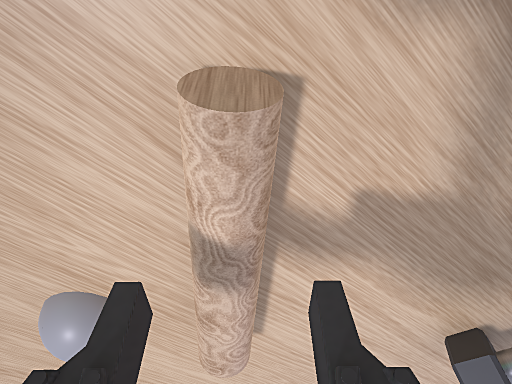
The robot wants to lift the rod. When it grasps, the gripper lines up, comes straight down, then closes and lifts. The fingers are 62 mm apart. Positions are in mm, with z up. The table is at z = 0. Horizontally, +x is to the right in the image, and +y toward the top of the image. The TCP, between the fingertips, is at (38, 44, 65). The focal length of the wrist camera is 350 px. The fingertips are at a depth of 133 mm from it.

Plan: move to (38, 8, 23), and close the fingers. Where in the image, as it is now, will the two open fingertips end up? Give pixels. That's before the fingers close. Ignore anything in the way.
(180, 266) and (295, 265)

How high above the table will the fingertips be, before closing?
23 mm

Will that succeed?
Yes
